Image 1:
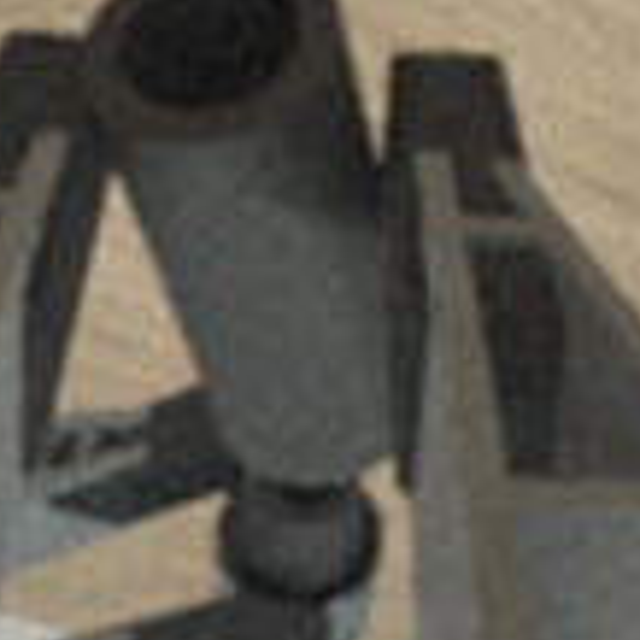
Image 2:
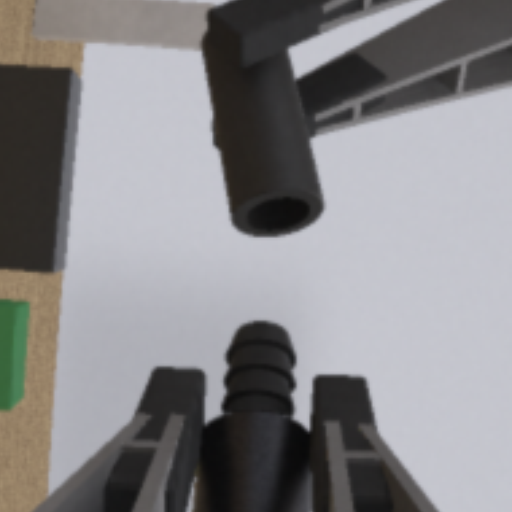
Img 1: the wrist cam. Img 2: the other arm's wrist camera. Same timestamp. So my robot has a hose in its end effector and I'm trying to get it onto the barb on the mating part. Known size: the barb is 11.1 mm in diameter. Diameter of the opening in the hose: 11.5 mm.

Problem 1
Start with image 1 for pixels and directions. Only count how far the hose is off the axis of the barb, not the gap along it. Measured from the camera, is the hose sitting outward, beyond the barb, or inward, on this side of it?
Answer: Inward

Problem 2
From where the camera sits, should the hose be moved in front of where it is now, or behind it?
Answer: behind

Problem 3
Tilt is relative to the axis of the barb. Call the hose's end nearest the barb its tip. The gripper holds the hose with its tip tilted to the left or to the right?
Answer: The tip is tilted to the right.

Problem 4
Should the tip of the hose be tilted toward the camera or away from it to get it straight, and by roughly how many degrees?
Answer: Away from the camera, 11.2°

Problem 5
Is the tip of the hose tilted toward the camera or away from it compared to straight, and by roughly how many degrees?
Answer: Toward the camera, 11.2°
